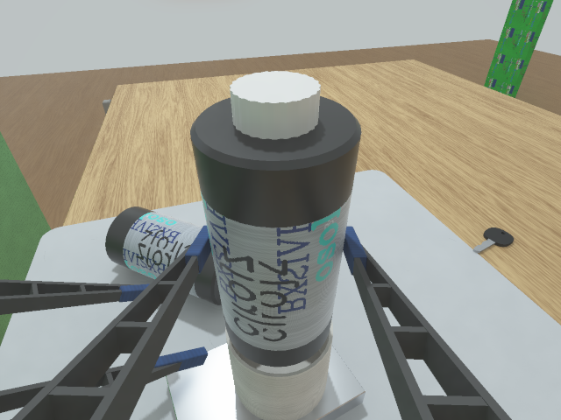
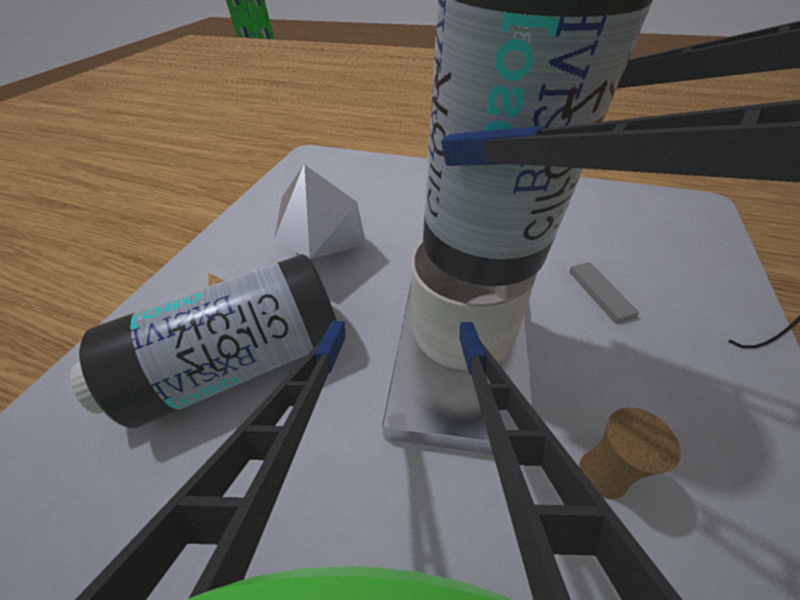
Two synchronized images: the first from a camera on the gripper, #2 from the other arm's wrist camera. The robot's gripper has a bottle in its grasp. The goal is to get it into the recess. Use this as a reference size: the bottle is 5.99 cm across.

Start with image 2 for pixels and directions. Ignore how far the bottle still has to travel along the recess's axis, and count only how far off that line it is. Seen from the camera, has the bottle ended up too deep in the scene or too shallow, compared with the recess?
Too shallow
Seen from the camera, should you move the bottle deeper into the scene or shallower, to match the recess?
Deeper
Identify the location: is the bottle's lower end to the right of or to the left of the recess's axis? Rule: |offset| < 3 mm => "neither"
right
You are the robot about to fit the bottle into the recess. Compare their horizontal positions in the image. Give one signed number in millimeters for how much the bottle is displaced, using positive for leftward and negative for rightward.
-4 mm
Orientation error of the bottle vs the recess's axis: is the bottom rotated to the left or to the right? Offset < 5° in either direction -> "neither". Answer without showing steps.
neither
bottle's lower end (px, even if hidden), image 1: (278, 317)
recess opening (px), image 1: (279, 324)
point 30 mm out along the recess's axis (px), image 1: (278, 291)
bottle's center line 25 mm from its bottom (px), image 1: (277, 290)
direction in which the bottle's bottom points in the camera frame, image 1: [0.01, 0.78, 0.63]
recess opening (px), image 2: (472, 260)
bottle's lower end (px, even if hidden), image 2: (483, 244)
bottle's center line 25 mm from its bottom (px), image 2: (493, 201)
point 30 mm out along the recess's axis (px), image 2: (479, 211)
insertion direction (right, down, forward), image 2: [0.04, 0.67, 0.74]
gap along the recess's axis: 13 mm
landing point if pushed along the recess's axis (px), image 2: (480, 264)
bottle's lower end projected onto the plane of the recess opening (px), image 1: (278, 330)
